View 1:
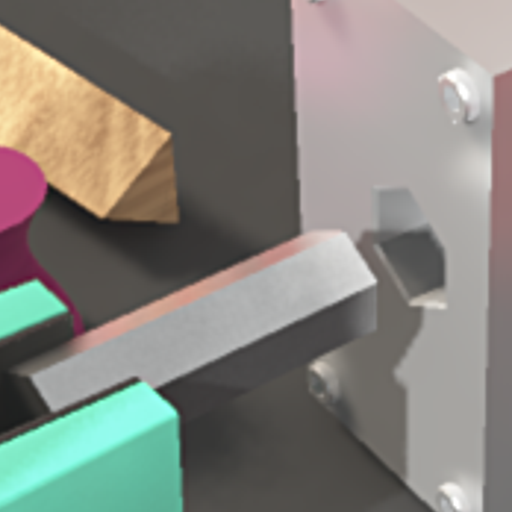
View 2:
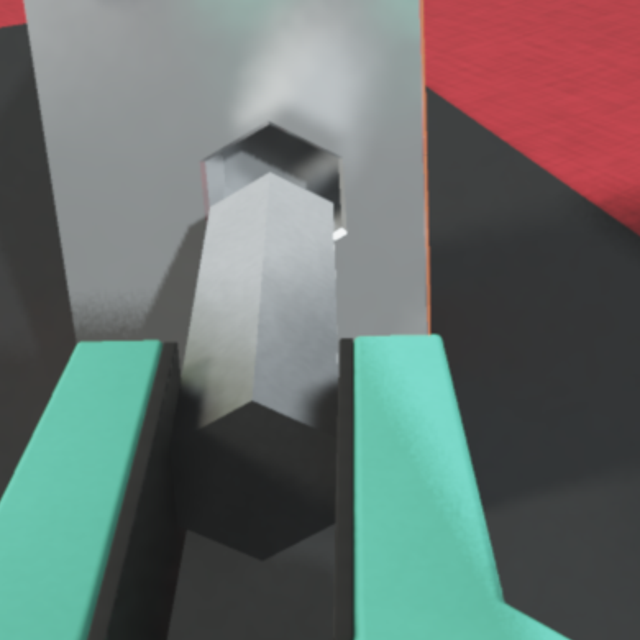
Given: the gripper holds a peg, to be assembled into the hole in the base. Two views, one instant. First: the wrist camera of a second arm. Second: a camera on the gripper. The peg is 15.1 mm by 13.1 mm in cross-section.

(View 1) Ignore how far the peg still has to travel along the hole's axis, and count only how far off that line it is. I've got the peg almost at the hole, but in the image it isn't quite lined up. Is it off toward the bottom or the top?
bottom
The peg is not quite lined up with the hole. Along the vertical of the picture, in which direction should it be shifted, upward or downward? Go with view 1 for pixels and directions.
Upward
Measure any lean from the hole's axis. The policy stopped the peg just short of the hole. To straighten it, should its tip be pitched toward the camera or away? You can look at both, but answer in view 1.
Its tip should be pitched toward the camera.
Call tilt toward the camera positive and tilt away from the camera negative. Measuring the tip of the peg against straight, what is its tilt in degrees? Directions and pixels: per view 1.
-4°
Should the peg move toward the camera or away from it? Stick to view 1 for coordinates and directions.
away
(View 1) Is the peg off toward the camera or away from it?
toward
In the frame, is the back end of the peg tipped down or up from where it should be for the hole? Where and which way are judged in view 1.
down
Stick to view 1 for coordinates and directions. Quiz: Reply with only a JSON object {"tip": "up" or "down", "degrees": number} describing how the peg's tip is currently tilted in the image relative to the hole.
{"tip": "up", "degrees": 2}
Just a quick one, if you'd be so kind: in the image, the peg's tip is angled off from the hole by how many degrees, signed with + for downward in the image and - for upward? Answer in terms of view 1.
-2°
